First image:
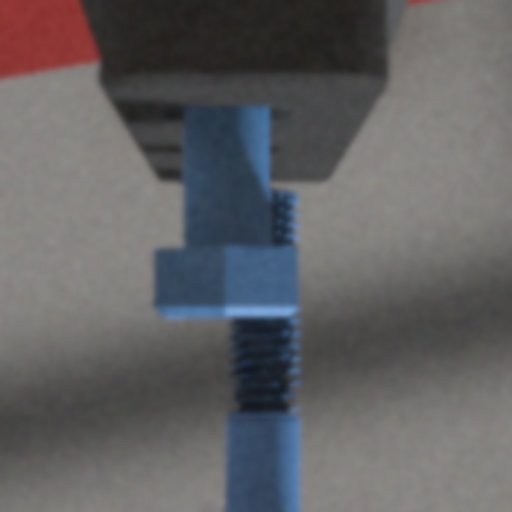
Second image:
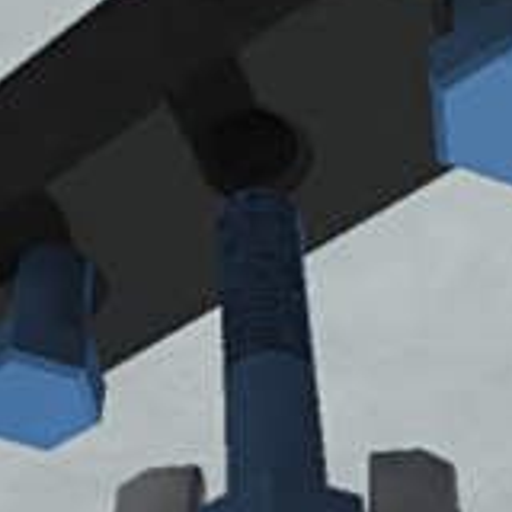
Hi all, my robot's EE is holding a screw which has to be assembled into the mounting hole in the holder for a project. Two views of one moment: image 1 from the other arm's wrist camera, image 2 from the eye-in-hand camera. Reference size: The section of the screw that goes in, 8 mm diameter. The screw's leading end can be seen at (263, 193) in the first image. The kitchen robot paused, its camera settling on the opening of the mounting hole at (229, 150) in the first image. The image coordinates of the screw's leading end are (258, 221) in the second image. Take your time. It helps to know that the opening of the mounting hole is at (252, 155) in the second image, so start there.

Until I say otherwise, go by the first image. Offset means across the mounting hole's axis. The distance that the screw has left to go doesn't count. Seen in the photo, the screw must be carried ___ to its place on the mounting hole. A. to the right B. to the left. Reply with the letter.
B
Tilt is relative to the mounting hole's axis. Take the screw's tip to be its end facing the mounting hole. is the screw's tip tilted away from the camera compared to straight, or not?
yes
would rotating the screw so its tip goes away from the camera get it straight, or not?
no
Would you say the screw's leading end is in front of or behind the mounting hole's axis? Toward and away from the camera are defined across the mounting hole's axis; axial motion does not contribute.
behind
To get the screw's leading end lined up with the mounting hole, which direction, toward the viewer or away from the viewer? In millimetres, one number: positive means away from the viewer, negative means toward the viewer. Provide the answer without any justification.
-2.0
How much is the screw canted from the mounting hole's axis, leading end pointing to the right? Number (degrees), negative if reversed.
0
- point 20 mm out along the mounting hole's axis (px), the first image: (229, 337)
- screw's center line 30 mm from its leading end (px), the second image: (273, 440)
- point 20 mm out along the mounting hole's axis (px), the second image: (244, 296)
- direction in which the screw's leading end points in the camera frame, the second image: [0.01, -0.68, 0.73]
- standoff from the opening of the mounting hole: 4.6 mm
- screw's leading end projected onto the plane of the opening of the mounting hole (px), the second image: (260, 191)
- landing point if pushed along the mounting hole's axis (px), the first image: (263, 152)
